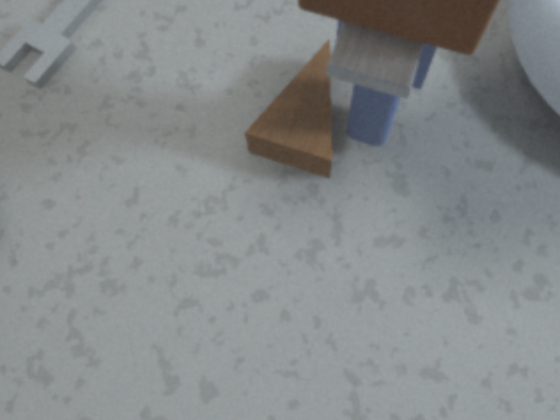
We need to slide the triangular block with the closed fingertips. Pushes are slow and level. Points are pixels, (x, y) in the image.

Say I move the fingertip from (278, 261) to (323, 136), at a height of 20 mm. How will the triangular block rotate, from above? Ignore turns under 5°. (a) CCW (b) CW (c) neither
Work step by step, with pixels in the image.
In the image, it goes mostly up.
The center of mass is at (302, 119). Projected to the push's height, it's at (302, 112).
The push's line passes right of the center of mass.
Pushing up, right of the center of mass, turns it counterclockwise.
Answer: a
